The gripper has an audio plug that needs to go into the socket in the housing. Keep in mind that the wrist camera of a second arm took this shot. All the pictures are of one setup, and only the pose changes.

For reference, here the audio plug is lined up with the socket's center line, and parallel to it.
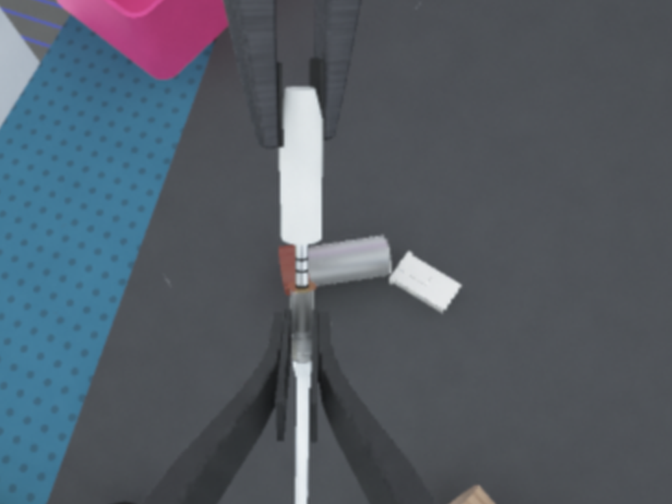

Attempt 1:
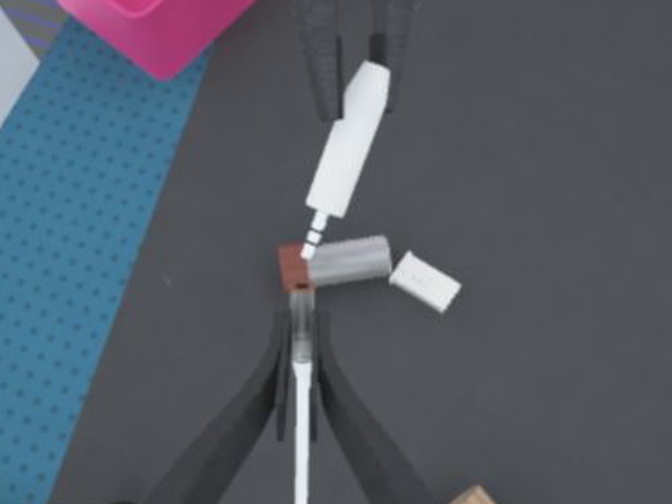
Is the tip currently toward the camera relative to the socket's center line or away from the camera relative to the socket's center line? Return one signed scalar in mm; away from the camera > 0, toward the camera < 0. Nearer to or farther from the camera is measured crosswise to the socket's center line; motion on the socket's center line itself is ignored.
0.2

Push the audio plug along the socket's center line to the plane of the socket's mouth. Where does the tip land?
(306, 285)

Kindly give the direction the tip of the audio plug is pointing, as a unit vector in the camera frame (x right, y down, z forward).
[-0.34, 0.89, 0.30]

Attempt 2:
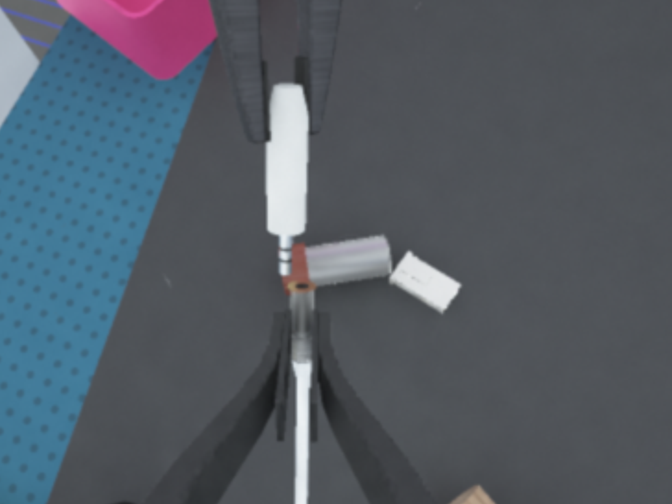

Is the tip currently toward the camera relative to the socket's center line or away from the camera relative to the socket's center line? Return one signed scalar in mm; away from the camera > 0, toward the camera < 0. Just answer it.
8.1

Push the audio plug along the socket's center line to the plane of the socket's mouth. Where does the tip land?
(285, 274)

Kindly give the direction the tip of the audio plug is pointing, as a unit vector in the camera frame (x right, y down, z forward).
[-0.03, 0.85, 0.53]

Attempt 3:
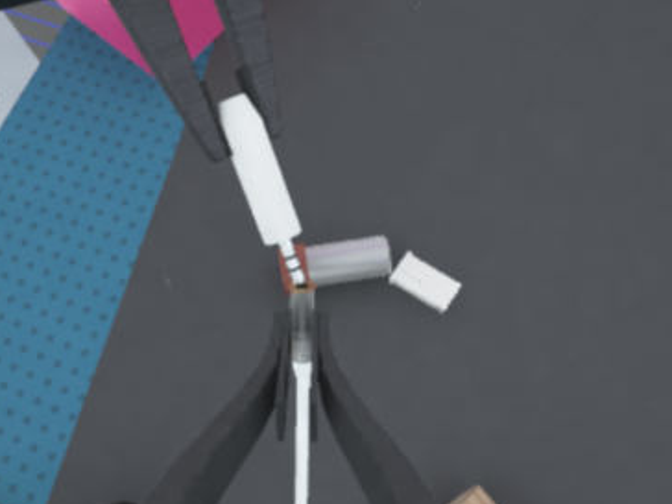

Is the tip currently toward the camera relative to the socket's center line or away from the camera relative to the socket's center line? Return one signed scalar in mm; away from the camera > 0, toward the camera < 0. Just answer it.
0.9

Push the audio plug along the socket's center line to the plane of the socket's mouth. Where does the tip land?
(300, 284)

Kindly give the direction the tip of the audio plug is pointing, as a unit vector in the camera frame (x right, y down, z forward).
[0.33, 0.87, 0.37]

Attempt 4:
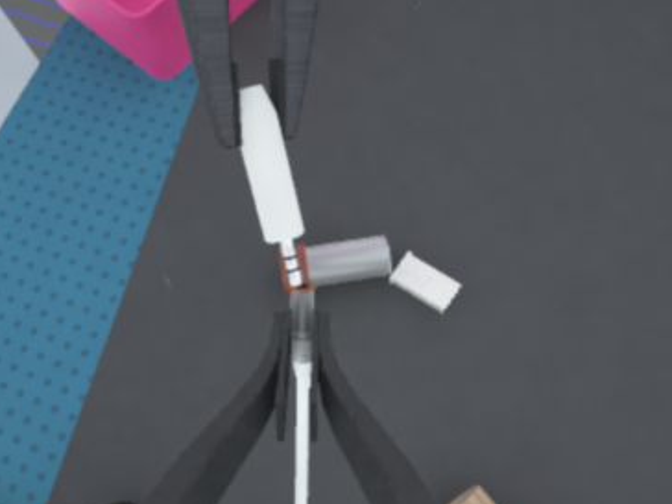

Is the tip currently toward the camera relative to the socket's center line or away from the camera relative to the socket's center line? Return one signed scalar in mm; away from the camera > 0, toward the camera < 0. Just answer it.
-3.1

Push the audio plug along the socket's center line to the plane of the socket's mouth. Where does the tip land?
(297, 291)

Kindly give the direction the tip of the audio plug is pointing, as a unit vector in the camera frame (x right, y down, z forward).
[0.23, 0.89, 0.39]
